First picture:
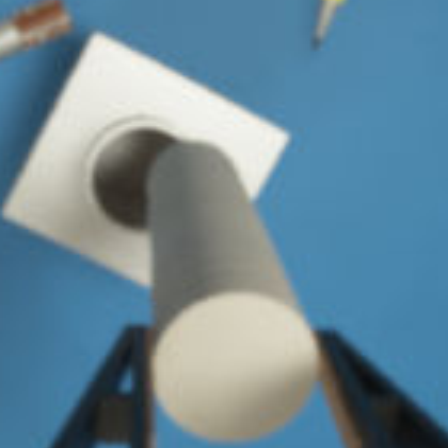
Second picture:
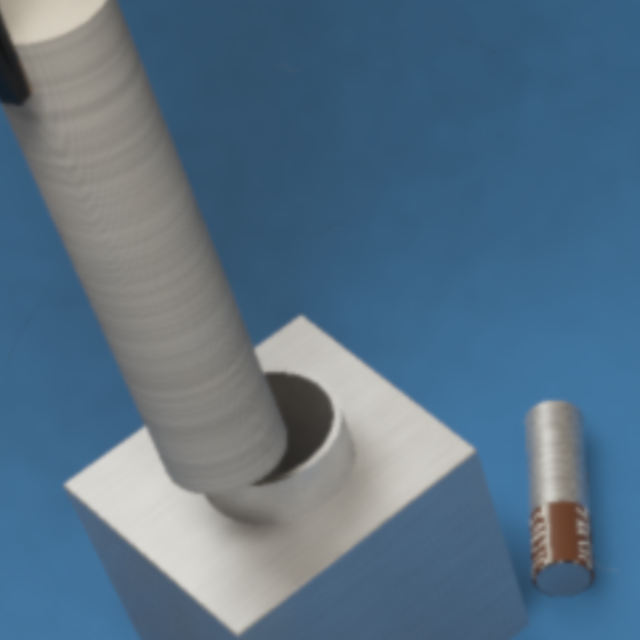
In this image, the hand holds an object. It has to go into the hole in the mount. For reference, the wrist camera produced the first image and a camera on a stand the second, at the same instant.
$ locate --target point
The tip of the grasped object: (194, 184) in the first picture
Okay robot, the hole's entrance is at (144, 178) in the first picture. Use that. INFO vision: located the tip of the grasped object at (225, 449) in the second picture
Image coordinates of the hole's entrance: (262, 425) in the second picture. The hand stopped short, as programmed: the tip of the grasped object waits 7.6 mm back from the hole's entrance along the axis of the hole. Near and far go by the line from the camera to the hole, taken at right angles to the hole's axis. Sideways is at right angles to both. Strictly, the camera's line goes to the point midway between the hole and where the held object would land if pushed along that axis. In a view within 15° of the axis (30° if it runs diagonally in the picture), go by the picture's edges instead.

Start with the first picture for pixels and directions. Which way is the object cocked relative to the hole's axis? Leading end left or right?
Right
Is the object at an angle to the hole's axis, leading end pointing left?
No
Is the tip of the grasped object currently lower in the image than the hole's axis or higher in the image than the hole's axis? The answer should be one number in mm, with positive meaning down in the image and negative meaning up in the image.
0.1
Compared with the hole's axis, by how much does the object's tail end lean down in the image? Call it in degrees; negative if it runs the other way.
3
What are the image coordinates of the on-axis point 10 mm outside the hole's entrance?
(146, 185)
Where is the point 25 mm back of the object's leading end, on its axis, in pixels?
(199, 209)
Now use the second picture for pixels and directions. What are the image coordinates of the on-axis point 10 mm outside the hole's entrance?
(250, 395)
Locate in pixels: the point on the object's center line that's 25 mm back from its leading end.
(190, 365)
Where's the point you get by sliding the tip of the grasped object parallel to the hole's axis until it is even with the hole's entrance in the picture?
(235, 472)
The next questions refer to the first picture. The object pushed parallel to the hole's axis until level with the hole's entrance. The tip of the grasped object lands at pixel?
(191, 179)
